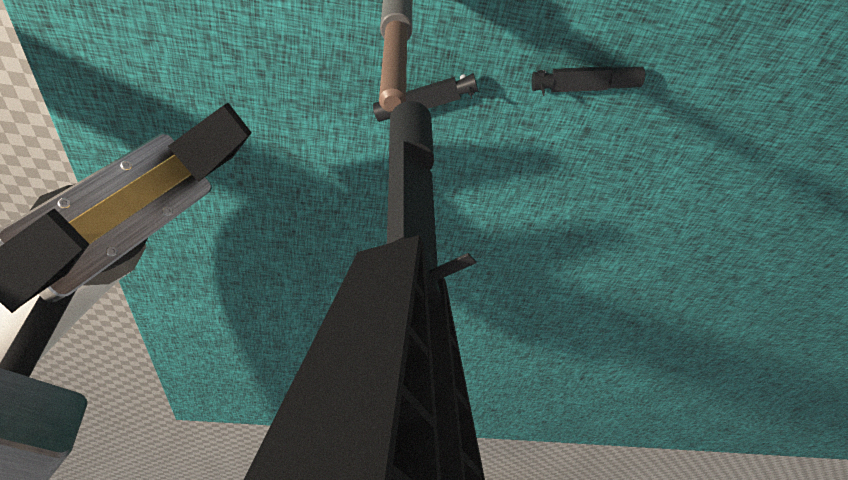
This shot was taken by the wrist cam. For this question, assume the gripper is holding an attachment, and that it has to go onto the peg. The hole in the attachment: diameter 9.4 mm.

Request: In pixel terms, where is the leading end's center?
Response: [410, 118]
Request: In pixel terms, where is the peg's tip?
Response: [392, 103]
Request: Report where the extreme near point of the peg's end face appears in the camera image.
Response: [392, 95]
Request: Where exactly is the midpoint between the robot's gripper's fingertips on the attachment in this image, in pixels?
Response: [403, 267]
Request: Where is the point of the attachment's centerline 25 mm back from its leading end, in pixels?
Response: [411, 166]
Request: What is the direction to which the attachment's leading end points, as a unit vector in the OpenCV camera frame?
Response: [-0.03, -0.73, 0.68]
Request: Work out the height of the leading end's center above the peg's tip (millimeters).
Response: 6.0
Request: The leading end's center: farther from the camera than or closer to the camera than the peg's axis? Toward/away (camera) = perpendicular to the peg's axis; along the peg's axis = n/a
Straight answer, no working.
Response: farther
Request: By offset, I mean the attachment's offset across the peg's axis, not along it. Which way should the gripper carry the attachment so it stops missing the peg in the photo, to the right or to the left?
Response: It should carry it to the left.
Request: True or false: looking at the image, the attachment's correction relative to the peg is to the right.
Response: False
